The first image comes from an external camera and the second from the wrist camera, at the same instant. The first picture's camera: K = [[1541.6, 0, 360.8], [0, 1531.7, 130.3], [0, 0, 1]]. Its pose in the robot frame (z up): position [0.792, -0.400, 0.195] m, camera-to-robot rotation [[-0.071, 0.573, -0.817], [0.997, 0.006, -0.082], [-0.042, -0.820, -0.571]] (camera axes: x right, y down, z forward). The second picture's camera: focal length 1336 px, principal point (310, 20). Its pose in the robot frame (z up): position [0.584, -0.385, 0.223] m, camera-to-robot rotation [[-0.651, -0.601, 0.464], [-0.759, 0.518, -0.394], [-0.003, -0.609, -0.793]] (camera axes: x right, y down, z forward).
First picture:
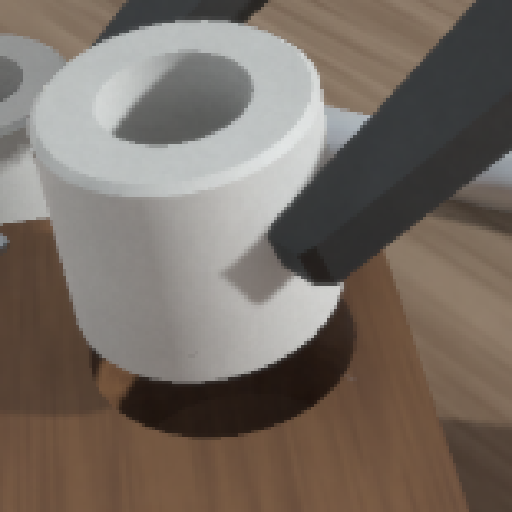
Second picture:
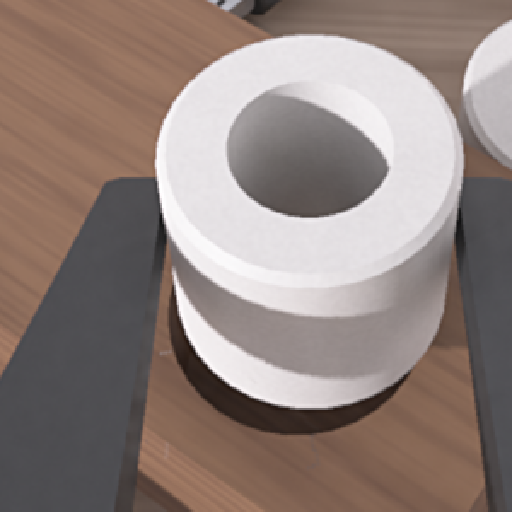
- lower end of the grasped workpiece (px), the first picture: (209, 283)
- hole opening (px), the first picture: (223, 340)
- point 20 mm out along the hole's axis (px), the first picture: (208, 221)
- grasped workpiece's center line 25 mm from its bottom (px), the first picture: (180, 129)
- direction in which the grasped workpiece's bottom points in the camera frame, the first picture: [0.08, 0.79, 0.60]
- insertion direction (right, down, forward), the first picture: [0.04, 0.82, 0.57]
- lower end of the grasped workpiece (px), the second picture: (311, 281)
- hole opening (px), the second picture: (297, 308)
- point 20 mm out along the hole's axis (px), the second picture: (295, 237)
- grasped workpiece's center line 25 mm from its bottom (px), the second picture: (310, 171)
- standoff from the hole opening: 9 mm
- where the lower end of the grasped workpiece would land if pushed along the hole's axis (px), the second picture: (311, 310)
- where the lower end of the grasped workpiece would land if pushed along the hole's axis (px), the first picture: (215, 333)
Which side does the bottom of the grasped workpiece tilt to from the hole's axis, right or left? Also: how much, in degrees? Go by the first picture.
right, 2 deg
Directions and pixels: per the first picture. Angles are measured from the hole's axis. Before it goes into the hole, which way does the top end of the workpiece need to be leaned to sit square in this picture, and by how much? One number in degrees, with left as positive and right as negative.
-2°
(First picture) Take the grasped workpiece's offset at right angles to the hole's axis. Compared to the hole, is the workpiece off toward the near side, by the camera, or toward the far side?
Toward the far side, 2 mm.
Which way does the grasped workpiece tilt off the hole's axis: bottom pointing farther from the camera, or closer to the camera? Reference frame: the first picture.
farther
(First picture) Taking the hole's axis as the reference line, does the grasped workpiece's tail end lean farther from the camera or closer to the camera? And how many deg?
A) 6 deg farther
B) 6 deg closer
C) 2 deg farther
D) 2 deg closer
D
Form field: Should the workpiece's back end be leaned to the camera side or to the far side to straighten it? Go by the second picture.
The back end should be leaned 3° to the camera side.
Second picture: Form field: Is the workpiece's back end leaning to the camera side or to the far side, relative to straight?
The back end leans 3° to the far side.
